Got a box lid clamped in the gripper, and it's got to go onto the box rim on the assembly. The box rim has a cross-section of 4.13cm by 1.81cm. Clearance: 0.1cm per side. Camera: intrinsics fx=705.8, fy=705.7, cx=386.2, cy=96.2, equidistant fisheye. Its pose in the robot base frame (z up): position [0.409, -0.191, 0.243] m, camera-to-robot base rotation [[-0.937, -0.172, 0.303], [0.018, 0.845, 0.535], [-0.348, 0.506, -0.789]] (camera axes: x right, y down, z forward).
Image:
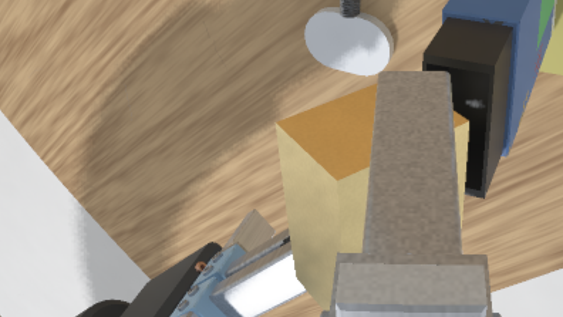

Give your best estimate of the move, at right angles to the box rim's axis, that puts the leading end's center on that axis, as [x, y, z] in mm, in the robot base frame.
[-0.7, -2.6, 0.0]
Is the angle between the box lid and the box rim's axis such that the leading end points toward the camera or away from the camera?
toward
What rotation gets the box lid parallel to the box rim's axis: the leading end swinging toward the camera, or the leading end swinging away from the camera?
away
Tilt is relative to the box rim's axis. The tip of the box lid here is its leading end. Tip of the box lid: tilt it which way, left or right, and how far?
32° to the left
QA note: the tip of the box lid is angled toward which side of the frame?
Right
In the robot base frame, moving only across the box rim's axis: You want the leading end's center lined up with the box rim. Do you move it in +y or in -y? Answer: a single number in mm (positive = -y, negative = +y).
2.6
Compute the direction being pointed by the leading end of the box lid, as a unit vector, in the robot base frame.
[-0.55, 0.00, -0.83]
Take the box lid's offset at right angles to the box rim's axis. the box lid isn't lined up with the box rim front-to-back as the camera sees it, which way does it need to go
forward, toward the camera
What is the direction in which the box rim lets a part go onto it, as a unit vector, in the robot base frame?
[0.00, 0.00, -1.00]
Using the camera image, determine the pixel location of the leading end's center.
(431, 180)
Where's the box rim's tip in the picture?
(455, 130)
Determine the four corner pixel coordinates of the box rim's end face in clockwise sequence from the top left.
(422, 53), (495, 65), (484, 198), (421, 185)
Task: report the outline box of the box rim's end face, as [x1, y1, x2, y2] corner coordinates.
[421, 53, 495, 198]
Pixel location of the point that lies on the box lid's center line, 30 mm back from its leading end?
(324, 231)
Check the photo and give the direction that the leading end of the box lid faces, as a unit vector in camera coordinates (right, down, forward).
[0.81, -0.32, 0.49]
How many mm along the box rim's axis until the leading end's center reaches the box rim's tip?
18.2 mm
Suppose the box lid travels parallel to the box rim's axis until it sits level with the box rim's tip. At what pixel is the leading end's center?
(452, 137)
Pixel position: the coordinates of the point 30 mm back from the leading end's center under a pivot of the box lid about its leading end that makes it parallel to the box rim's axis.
(387, 265)
